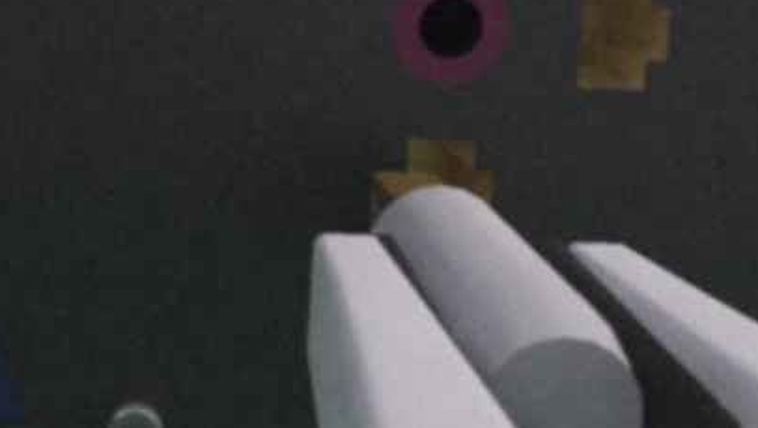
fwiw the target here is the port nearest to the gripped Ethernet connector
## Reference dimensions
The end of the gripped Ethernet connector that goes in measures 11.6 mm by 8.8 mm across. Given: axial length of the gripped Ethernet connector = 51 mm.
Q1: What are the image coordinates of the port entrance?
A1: (438,195)
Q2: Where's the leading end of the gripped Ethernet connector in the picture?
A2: (399,224)
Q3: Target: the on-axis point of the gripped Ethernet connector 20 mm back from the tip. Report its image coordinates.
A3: (446,287)
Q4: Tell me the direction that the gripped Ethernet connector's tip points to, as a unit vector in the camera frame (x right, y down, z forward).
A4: [-0.04, -0.13, 0.99]
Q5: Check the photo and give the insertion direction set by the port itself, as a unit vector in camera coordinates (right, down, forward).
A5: [-0.04, -0.14, 0.99]
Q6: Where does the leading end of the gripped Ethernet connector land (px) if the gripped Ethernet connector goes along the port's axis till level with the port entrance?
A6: (390,213)
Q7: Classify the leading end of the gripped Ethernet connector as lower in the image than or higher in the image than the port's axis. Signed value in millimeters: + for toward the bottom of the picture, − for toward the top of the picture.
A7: 2
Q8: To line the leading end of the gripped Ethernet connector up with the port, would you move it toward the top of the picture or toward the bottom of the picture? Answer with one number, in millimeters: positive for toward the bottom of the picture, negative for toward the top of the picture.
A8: -2
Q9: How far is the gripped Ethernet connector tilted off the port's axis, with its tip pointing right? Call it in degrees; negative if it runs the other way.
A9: 0
